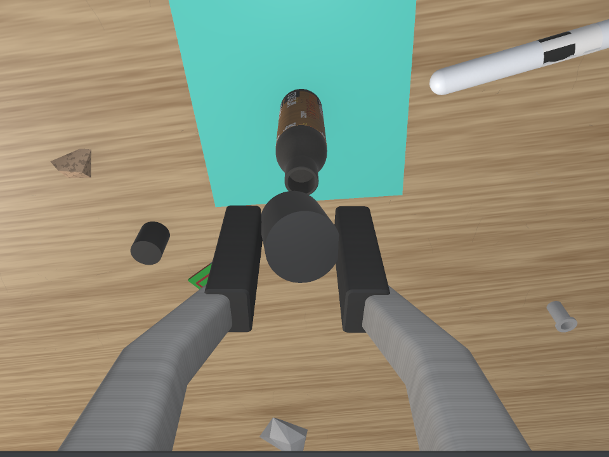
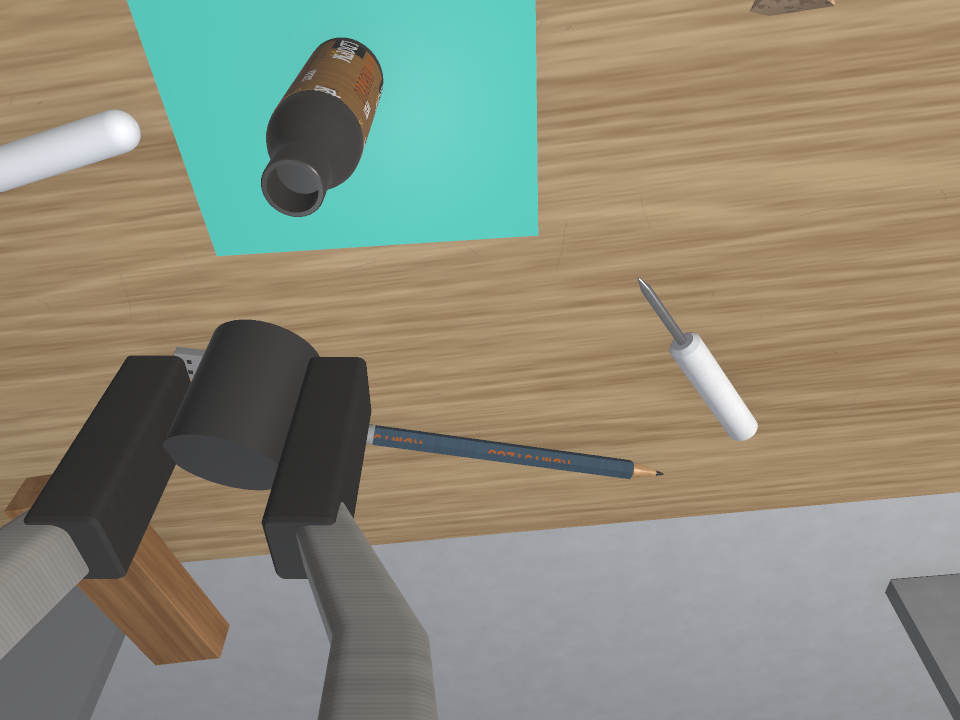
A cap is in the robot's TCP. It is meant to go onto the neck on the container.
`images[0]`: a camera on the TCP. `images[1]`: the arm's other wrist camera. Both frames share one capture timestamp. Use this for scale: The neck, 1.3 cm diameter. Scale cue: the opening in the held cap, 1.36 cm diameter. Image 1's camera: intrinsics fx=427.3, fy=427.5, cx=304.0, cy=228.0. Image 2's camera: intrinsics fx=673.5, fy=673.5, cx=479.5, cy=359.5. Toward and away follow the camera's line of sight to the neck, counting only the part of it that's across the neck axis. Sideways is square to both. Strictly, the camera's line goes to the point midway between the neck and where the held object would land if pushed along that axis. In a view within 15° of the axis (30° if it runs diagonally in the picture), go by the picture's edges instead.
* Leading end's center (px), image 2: [268, 352]
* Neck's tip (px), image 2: [292, 189]
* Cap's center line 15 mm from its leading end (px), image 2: [238, 430]
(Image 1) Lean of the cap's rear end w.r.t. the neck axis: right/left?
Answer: Right
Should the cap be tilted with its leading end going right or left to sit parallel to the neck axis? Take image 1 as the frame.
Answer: Right
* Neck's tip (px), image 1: [301, 182]
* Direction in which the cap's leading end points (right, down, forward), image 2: [0.14, -0.82, 0.56]
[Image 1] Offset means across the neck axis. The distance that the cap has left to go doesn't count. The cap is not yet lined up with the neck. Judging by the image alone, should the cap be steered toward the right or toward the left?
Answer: Toward the right
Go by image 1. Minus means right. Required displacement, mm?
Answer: -3 mm
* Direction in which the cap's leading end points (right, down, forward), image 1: [-0.16, -0.31, 0.94]
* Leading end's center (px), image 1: [292, 222]
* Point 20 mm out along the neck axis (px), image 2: [270, 235]
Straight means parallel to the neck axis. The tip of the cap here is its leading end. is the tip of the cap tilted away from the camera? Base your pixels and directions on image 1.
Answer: yes
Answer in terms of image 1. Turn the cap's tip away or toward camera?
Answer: toward
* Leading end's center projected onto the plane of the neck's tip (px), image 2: [313, 233]
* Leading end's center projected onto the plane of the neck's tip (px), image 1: [293, 157]
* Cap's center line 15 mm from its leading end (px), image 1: [299, 239]
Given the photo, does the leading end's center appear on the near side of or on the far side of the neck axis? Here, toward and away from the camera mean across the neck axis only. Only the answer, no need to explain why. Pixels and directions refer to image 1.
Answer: Near side
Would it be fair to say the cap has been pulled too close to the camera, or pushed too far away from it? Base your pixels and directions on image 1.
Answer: pulled
